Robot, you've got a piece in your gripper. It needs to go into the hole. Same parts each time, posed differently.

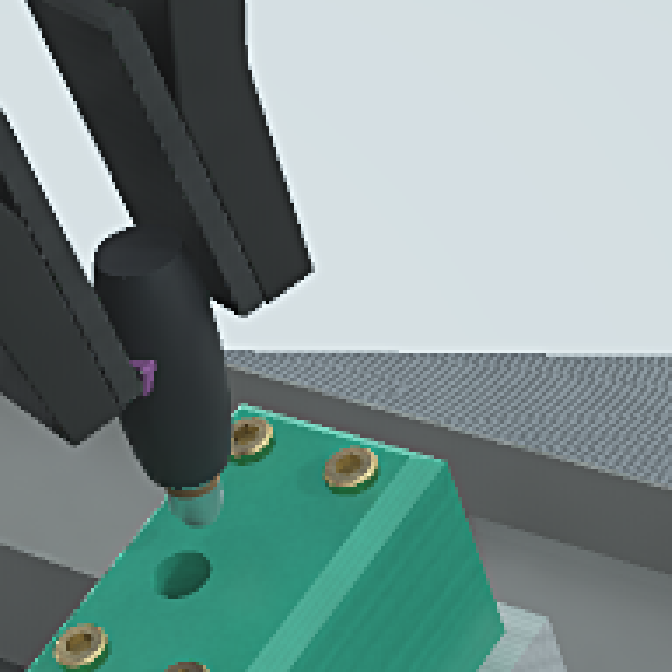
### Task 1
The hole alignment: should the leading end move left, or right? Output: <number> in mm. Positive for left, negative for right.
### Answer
4
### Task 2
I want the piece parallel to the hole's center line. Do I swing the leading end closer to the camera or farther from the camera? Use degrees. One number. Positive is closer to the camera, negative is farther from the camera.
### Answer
-3
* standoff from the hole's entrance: 3 mm

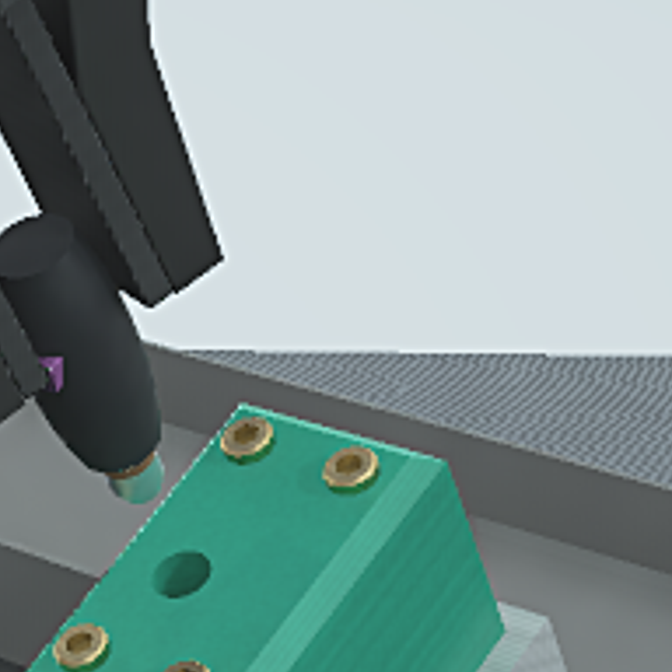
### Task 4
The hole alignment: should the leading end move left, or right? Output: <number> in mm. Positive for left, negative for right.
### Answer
0
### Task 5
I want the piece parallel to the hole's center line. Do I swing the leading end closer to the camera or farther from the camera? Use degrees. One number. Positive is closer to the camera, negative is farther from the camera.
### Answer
0
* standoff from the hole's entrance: 11 mm

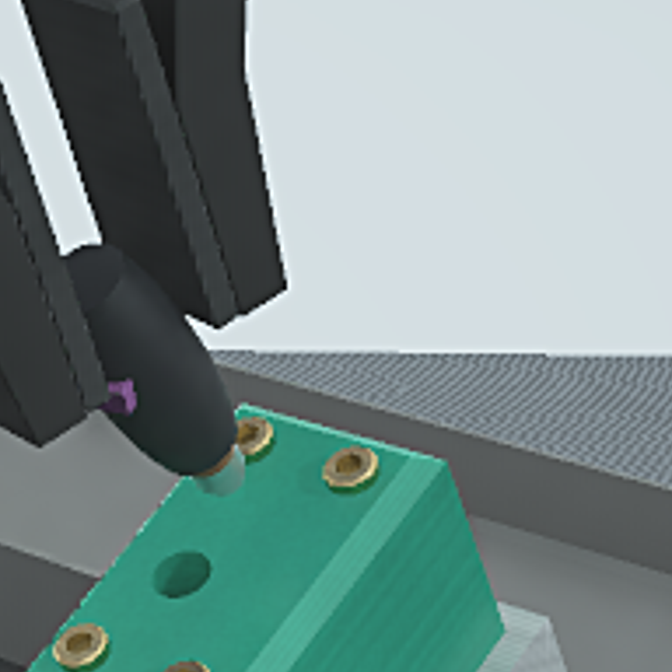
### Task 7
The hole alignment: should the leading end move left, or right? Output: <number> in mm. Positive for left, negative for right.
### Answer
7
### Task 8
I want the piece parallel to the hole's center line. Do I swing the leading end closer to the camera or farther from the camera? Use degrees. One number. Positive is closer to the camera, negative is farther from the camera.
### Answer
4
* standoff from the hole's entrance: 6 mm

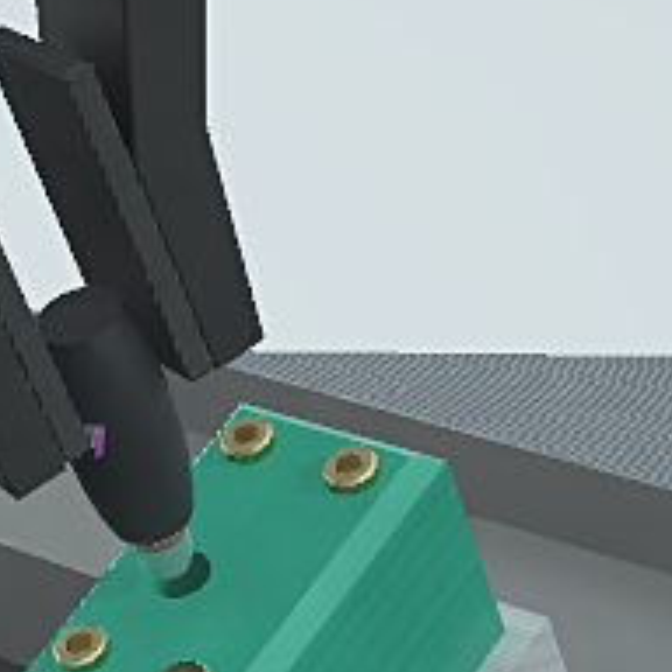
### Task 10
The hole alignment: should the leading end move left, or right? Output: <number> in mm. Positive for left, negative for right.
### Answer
0
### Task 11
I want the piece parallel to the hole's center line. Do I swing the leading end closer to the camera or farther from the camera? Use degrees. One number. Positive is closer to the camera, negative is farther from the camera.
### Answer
-3
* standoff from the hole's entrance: 2 mm

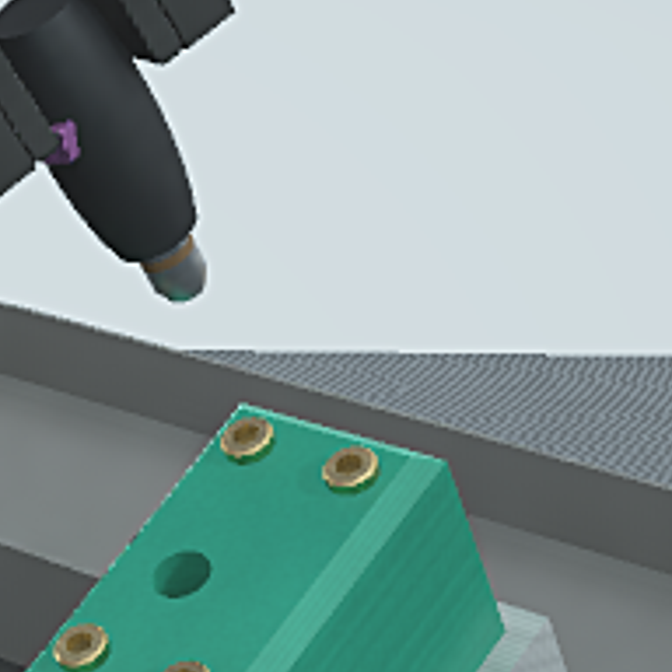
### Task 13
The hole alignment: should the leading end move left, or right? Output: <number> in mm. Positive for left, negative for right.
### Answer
10
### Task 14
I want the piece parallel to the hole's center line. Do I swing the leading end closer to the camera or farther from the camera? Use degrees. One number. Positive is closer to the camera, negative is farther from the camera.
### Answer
-9
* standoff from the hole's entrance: 25 mm

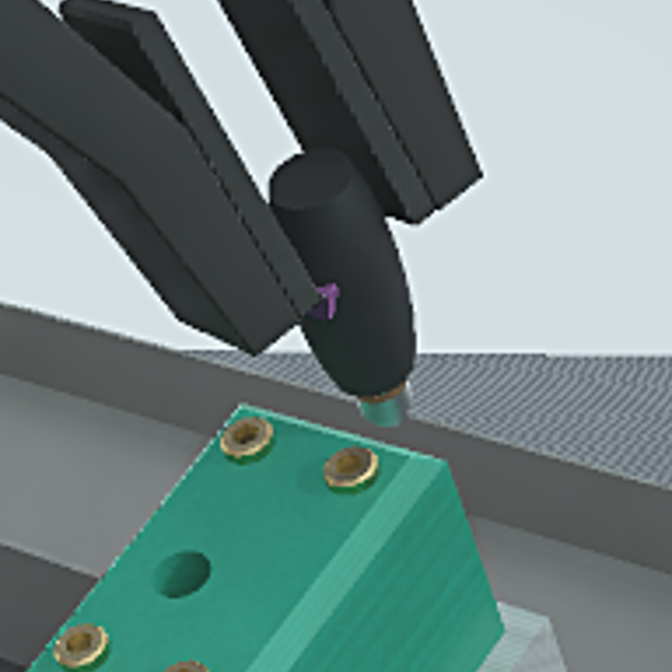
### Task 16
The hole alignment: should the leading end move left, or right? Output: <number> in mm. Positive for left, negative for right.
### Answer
22
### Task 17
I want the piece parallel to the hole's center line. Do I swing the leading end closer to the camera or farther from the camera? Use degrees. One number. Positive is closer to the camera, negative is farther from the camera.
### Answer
2
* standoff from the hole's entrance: 0 mm

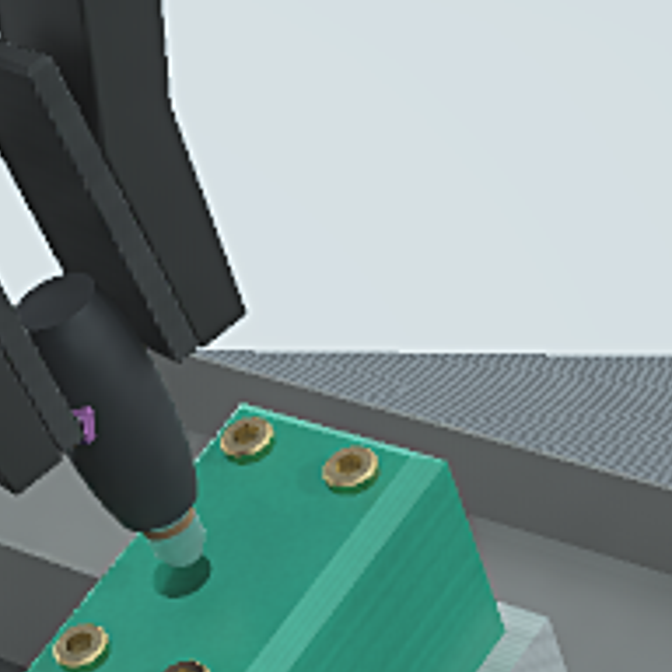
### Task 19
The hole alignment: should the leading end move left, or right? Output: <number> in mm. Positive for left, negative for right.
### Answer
1
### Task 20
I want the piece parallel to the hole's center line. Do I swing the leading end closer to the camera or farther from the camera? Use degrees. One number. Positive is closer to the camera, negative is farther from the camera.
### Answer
-8
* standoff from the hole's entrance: 3 mm
